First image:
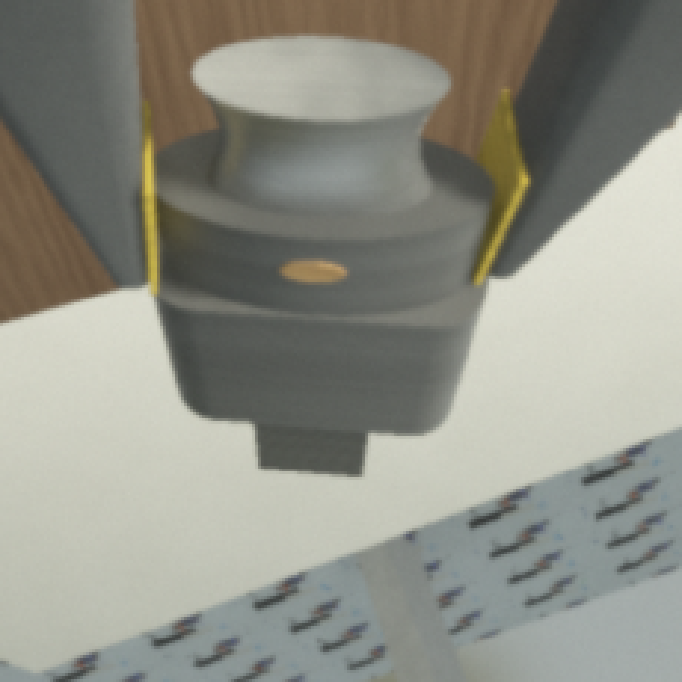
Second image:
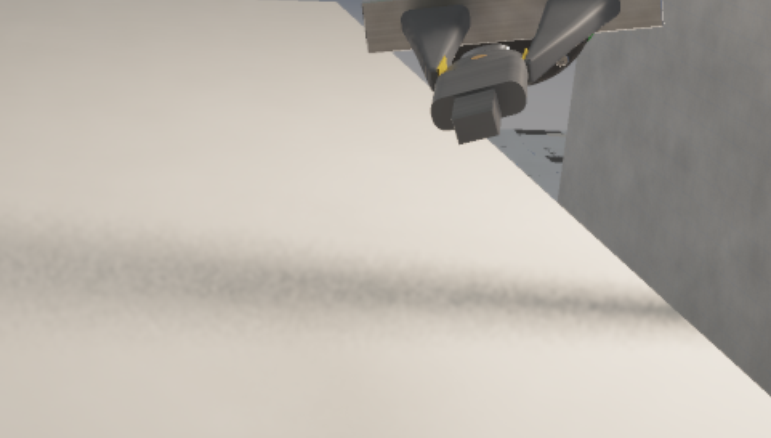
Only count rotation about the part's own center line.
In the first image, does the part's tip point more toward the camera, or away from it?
Away
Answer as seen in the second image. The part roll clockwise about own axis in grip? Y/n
No
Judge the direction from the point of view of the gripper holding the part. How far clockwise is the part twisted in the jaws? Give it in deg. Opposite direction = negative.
+9
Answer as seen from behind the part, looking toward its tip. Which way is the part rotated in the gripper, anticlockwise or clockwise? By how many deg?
9 degrees clockwise
